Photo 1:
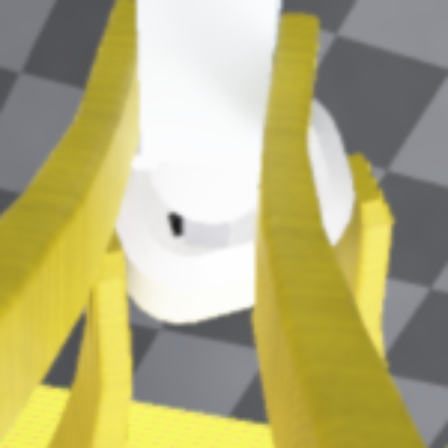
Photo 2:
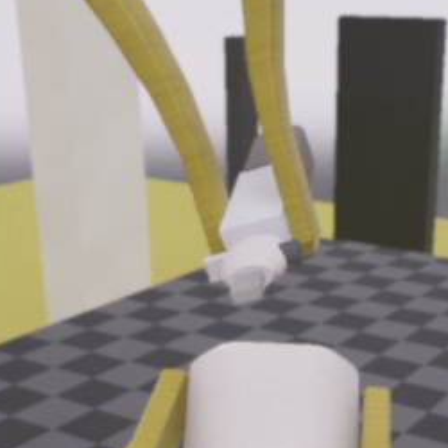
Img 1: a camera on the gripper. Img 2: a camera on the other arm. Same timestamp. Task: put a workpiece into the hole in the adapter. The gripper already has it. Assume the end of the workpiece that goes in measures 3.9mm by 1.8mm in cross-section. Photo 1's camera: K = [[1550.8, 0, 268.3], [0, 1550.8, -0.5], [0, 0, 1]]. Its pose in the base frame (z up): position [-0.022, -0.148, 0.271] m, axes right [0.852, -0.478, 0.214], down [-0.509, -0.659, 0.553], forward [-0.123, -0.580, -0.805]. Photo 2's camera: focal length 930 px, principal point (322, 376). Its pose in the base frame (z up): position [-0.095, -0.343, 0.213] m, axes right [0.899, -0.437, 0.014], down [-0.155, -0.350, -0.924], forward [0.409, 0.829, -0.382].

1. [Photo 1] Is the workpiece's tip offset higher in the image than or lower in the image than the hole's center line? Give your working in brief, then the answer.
Leading end at (207, 239), hole at (194, 219)
Gap along the axis ≈ 7.4 mm
Pushed straight in, it lands at (204, 252)
Its miss has a component of 32.4 px down in the image
Scale that way ≈ 11.3 px/mm
Offset = 32.4 / 11.3 = 2.9 mm
So: Lower

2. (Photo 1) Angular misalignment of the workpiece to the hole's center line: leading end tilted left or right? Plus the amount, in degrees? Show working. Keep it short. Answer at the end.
Leading end at (207, 239)
20 mm back along its center line: (210, 78)
If it were straight, that would be at (219, 195)
The difference has a component of 9.1 px left
At about 13.69 px/mm, that's 9.1 / 13.69 = 0.7 mm
Its rear end leans asin(0.7 / 20) = 2° that way, so its leading end points right
So: Right, 2°

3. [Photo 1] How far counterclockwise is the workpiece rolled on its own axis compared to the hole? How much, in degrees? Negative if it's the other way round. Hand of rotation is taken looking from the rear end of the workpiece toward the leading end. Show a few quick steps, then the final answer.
Across its leading end, its midline runs from (184, 236) to (231, 241)
Matched to the hole, that would run from (185, 244) to (230, 233)
So it's rolled about 22° clockwise
So: -22

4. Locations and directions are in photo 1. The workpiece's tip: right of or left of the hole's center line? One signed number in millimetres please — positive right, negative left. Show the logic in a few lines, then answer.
Leading end at (207, 239), hole at (194, 219)
Gap along the axis ≈ 7.4 mm
Pushed straight in, it lands at (204, 252)
Its miss has a component of 10.2 px right
Scale that way ≈ 11.31 px/mm
Offset = 10.2 / 11.31 = 0.9 mm
So: 0.9

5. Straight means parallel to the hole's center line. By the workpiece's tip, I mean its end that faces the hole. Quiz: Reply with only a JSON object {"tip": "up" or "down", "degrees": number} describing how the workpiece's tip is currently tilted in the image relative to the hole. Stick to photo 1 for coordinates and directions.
{"tip": "down", "degrees": 27}
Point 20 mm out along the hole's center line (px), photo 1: (203, 175)
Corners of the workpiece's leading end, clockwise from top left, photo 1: (185, 228), (232, 232), (230, 250), (183, 245)
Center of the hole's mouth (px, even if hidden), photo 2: (242, 355)
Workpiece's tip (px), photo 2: (245, 295)
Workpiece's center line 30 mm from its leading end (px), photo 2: (270, 205)
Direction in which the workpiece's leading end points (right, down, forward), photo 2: [-0.06, 0.54, -0.84]
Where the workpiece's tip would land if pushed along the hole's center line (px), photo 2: (243, 343)
